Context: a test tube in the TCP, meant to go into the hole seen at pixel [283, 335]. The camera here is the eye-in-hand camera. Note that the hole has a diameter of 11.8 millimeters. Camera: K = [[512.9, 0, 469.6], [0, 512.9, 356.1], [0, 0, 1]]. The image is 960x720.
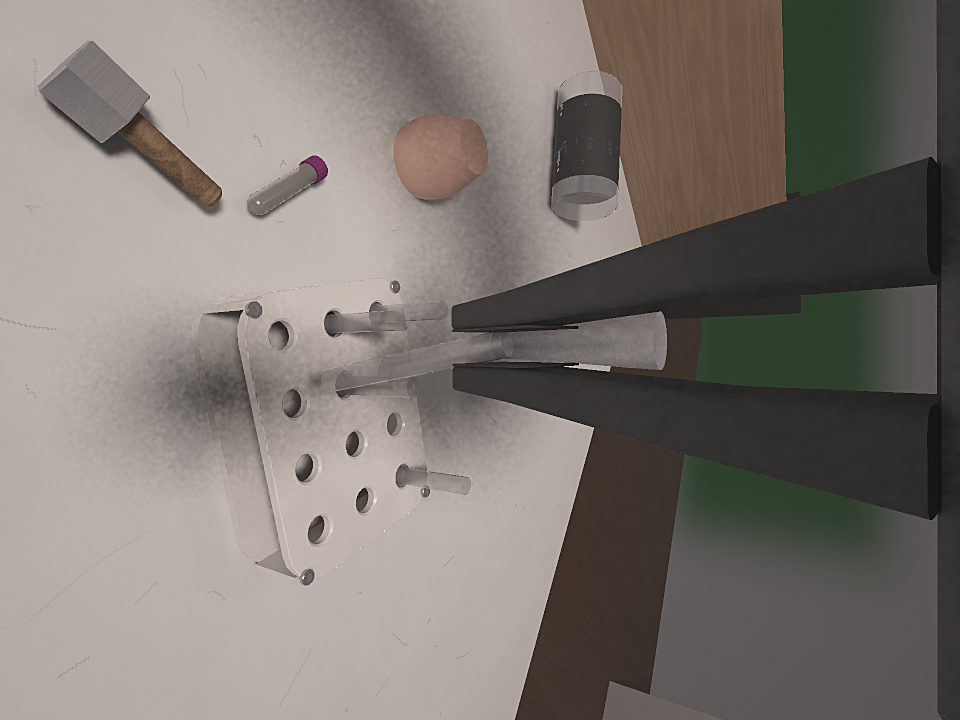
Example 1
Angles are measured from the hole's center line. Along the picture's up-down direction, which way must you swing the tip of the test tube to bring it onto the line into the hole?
Upward
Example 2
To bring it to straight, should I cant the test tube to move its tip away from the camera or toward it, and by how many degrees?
Tip away from the camera, 5°
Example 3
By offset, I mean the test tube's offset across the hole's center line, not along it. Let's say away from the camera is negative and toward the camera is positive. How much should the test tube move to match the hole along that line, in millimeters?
-6.0 mm
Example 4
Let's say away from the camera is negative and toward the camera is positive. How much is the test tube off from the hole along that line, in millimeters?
+6.0 mm
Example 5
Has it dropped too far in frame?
Yes
